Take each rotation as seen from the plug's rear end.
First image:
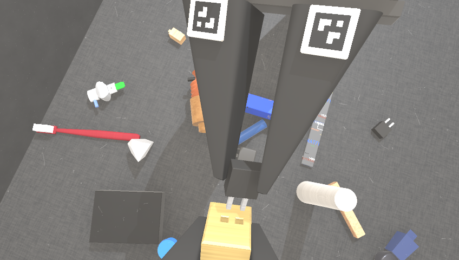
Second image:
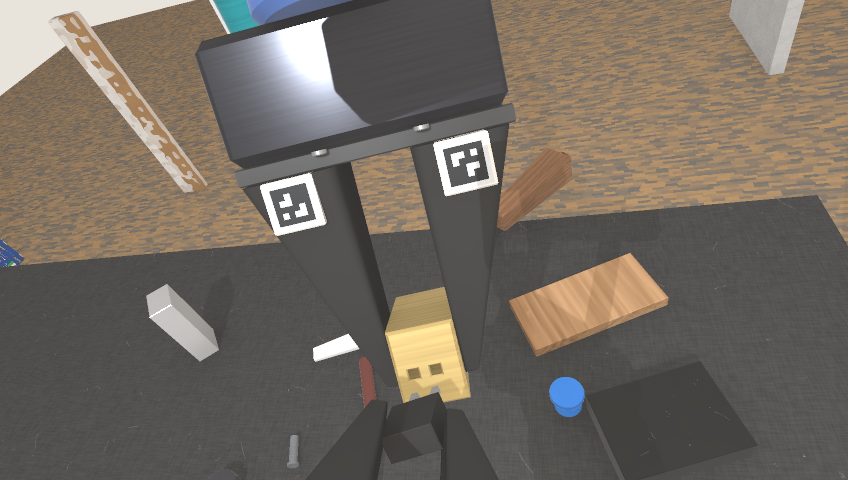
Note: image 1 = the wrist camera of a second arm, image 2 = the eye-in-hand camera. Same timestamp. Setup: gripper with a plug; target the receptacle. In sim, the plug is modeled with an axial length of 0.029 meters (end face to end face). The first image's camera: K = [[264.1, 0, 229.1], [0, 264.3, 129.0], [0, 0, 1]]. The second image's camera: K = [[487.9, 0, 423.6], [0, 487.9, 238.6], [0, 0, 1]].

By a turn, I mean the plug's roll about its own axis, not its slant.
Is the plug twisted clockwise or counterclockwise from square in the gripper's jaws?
counterclockwise

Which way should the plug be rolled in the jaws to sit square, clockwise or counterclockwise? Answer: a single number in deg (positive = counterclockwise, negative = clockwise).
-30
